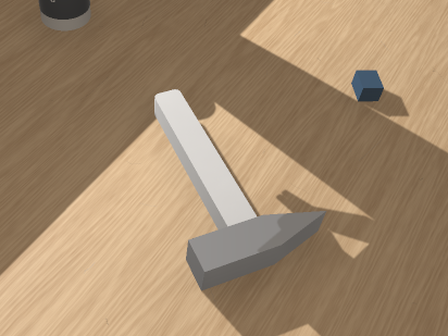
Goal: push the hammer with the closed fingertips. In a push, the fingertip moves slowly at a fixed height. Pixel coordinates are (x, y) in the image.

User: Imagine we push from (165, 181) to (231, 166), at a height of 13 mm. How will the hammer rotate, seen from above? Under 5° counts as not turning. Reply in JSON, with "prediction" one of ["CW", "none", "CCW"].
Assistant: {"prediction": "CW"}

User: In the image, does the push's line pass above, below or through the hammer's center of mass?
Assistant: Above it

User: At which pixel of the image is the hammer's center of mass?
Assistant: (243, 238)

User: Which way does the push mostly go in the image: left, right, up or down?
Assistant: right
